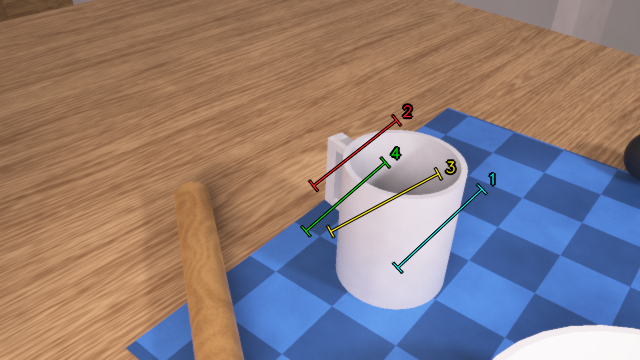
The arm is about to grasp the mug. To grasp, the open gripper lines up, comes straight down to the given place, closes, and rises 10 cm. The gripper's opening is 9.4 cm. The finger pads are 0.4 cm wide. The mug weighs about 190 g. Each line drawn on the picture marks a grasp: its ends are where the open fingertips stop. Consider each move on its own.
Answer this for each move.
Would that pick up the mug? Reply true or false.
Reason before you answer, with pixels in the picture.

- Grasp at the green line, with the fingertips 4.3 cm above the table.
Open fingertips: (305, 231) and (385, 162)
Way in: clear.
The fingers overlap it by 4.2 cm from their tips.
Width at the pads: 3.3 cm
Once gripped, the pads press on it head-on.
Weight: about 190 g
Center of mass: (388, 220), 3.0 cm horizontally from the middle of where it's gripped
The pads can hold that.
Answer: true

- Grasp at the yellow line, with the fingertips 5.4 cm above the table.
Open fingertips: (330, 231) and (438, 173)
Way in: clear.
The fingers overlap it by 3.1 cm from their tips.
Width at the pads: 7.0 cm
Once gripped, the pads press on it head-on.
Weight: about 190 g
Center of mass: (388, 220), 0.3 cm horizontally from the middle of where it's gripped
The pads can hold that.
Answer: true
